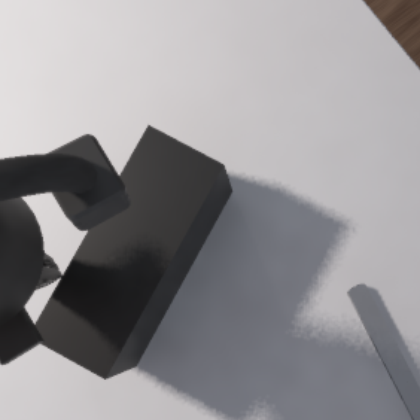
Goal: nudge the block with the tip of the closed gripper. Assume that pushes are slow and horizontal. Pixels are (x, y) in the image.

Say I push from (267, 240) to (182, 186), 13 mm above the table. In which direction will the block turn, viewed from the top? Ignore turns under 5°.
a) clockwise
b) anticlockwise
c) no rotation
b
